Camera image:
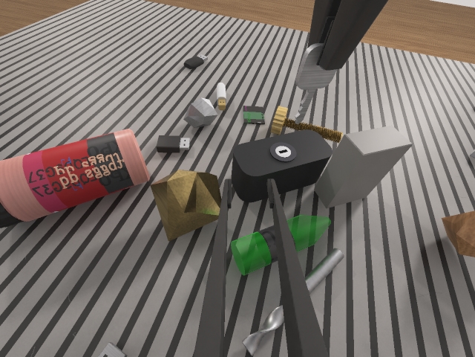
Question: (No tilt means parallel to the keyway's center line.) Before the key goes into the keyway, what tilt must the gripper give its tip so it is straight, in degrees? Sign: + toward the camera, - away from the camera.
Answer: -3°
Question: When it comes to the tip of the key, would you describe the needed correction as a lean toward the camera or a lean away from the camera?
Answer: Away
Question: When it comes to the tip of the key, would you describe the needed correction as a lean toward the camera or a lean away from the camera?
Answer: Away
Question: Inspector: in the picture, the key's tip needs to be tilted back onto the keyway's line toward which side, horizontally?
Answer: Right
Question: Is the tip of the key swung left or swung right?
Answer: It's swung left.
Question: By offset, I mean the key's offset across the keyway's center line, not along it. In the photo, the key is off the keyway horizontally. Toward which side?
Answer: The right side
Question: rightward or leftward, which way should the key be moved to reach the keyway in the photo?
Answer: leftward
